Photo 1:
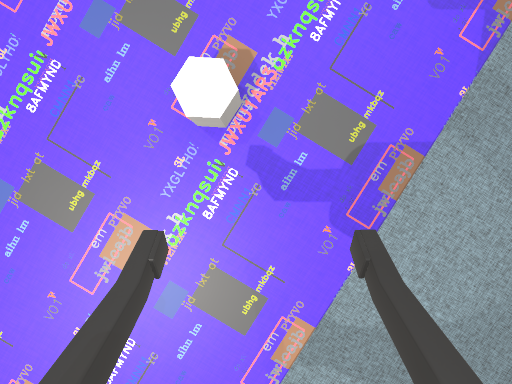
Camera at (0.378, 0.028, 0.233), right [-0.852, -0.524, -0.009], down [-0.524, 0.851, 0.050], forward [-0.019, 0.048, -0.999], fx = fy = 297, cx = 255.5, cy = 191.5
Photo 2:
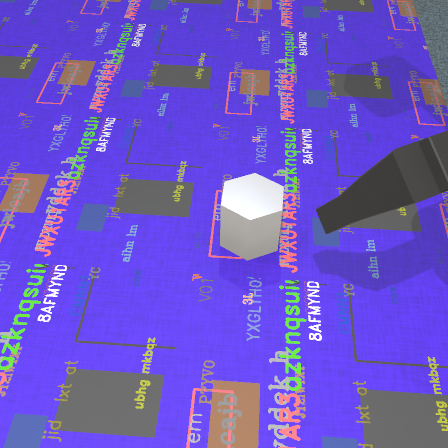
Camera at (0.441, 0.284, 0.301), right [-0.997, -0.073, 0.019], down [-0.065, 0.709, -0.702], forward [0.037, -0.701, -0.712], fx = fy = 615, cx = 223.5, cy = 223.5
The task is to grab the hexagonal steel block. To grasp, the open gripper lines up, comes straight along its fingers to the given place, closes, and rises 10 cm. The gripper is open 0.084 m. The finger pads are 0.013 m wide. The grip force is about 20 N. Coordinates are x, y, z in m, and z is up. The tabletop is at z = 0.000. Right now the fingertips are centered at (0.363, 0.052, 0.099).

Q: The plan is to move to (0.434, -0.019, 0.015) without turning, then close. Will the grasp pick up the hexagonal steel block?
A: Yes
